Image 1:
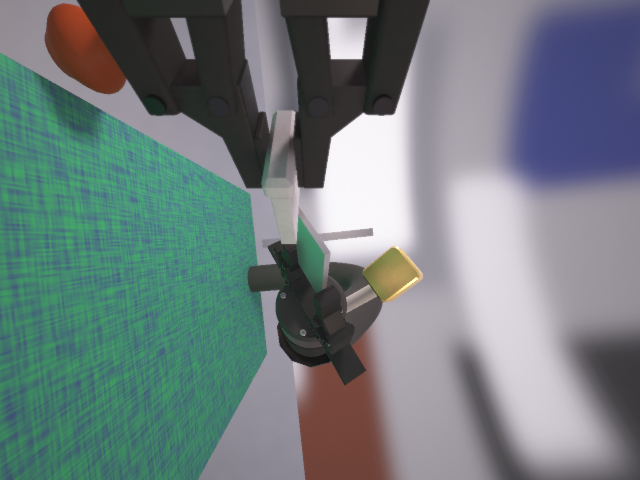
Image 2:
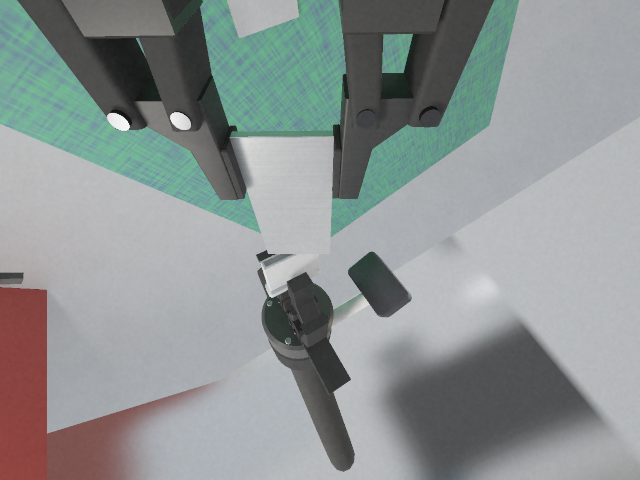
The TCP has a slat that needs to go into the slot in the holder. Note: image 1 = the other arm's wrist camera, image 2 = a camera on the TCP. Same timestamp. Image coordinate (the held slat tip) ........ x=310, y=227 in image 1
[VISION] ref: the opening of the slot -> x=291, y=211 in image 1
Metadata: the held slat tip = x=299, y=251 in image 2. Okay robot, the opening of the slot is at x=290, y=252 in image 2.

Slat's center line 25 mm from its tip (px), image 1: x=310, y=253
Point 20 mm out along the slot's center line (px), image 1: x=295, y=237
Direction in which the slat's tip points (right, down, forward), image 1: [0.02, -0.50, -0.86]
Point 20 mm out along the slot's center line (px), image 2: x=288, y=229
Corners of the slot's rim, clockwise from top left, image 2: x=263, y=262, x=313, y=238, x=316, y=242, x=265, y=266
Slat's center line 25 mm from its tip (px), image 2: x=294, y=218
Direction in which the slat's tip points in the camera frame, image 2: [0.01, 0.57, 0.82]
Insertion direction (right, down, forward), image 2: [-0.03, 0.57, 0.82]
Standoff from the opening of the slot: 1.0 cm
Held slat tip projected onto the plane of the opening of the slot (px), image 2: x=299, y=261
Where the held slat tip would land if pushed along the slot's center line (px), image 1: x=309, y=214

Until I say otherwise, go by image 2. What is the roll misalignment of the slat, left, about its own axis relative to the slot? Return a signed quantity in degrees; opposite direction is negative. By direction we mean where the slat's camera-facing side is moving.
+31

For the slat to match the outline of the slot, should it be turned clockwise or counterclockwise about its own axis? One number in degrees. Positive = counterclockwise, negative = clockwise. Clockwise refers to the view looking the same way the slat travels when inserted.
+31

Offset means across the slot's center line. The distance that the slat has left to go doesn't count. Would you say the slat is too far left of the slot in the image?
No

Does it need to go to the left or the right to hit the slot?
left

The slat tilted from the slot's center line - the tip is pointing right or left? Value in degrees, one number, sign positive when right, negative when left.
+2

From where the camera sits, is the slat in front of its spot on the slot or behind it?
in front

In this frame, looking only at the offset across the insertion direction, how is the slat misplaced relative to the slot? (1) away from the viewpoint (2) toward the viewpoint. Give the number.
2
